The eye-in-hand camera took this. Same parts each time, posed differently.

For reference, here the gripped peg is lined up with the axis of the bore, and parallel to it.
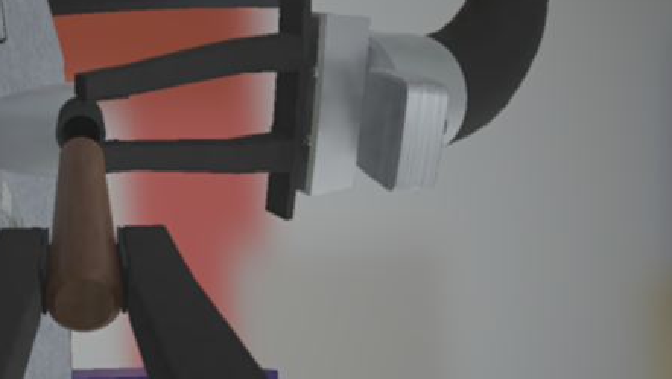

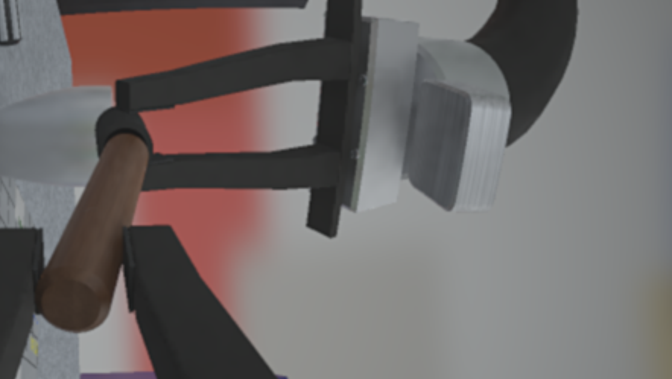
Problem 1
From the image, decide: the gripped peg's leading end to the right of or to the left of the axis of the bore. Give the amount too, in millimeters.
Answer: 0.0 mm

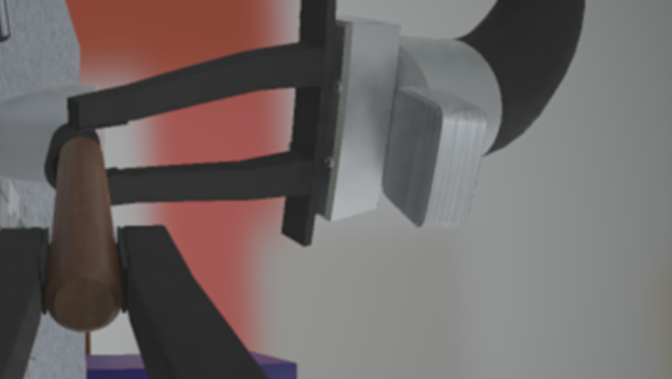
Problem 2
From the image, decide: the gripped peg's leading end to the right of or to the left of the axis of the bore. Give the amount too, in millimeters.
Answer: Right, 2.4 mm
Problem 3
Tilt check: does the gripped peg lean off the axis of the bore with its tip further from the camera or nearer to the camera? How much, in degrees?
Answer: Further, 2 deg

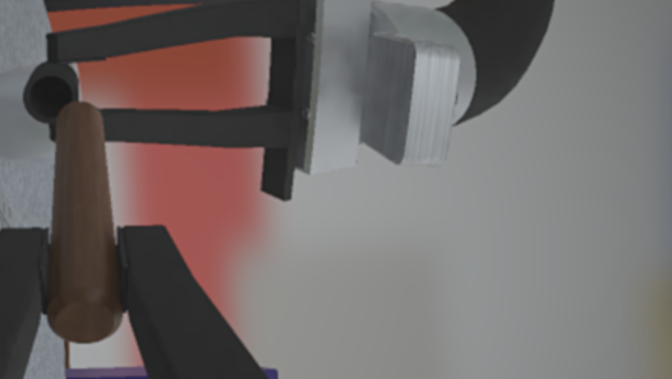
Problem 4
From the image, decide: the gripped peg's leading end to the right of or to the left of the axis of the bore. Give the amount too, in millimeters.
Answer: Right, 9.3 mm
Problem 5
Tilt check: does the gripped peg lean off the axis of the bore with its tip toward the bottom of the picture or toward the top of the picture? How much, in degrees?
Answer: Up, 10 deg

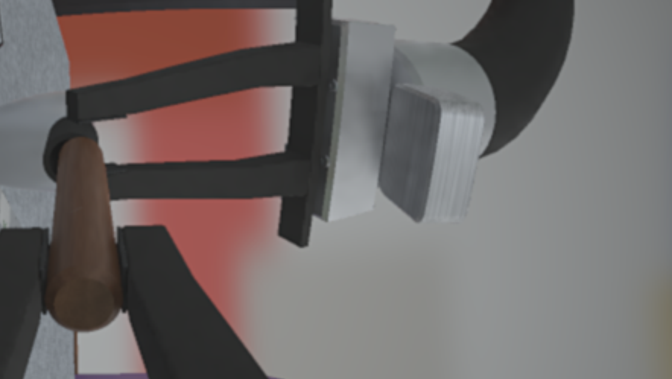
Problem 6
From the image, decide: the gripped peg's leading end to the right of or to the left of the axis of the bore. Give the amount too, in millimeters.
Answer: Right, 3.1 mm
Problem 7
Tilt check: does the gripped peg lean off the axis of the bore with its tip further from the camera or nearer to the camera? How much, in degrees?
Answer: 0 deg

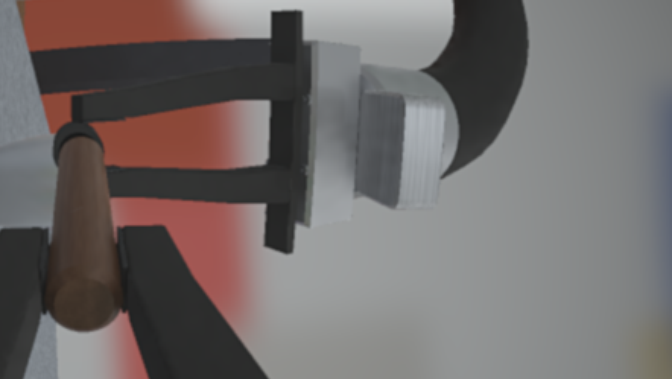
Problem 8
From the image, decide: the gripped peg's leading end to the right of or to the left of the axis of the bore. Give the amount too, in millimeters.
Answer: Right, 0.3 mm
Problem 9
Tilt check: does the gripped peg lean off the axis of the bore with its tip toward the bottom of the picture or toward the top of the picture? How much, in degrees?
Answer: Up, 8 deg

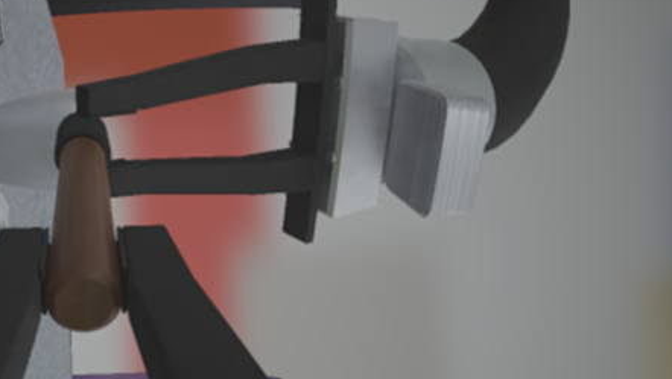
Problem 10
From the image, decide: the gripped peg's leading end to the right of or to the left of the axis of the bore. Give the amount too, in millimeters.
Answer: Left, 0.1 mm
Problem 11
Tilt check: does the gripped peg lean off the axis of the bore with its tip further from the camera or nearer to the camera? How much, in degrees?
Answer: 0 deg

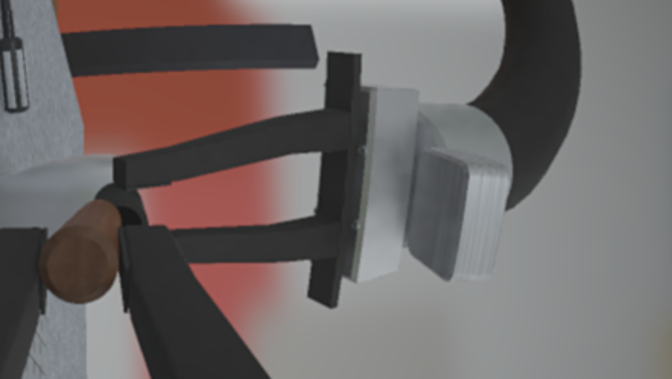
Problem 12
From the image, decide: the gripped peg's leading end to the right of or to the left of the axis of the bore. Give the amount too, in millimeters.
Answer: Left, 6.9 mm
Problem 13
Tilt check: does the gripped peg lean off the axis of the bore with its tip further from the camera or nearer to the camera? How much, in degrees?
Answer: Further, 12 deg
